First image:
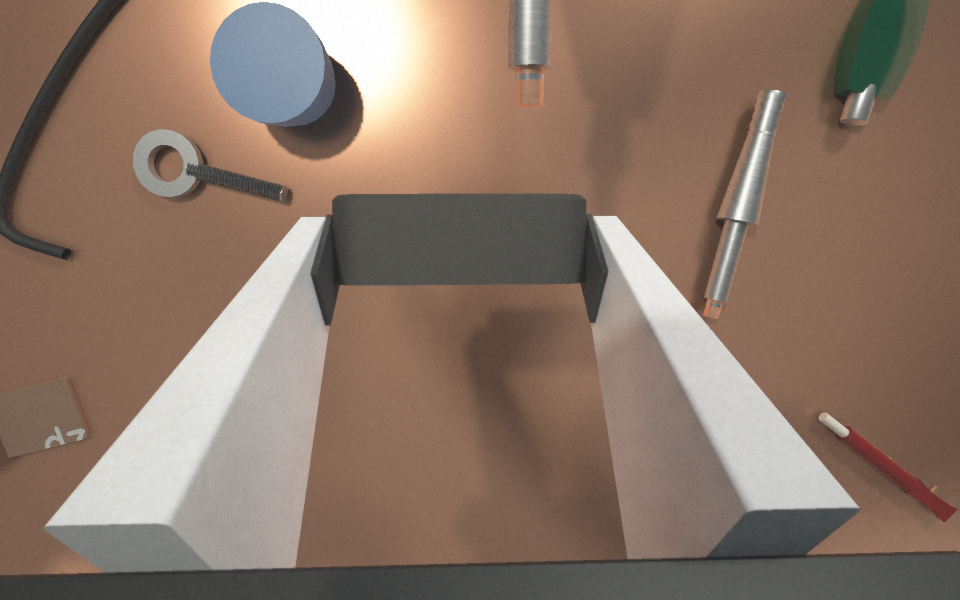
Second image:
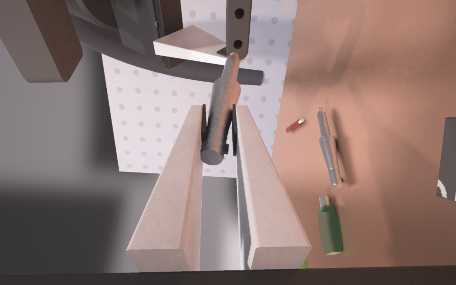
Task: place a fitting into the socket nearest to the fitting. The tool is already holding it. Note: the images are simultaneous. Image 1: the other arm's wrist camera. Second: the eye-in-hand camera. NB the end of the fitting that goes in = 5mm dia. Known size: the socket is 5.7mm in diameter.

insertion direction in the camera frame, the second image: [-0.03, -0.70, 0.71]
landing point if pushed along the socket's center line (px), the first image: (528, 195)
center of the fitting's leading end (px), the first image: (528, 105)
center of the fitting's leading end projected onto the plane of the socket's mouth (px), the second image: (232, 44)
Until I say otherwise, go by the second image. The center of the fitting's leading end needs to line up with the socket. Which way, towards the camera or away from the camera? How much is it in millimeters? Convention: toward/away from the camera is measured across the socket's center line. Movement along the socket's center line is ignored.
away, 0.8 mm
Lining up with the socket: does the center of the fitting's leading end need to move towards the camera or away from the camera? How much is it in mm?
away, 0.8 mm
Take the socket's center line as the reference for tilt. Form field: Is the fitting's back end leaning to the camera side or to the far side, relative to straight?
The back end leans 2° to the camera side.
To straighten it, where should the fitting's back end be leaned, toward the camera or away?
It should be leaned away from the camera.
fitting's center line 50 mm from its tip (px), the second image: (221, 111)
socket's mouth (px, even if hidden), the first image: (528, 196)
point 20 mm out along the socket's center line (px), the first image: (528, 86)
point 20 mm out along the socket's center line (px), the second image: (240, 60)
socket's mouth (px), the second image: (238, 44)
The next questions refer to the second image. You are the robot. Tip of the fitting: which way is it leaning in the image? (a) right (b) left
a
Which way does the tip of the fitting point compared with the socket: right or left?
Right
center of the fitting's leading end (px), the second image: (234, 56)
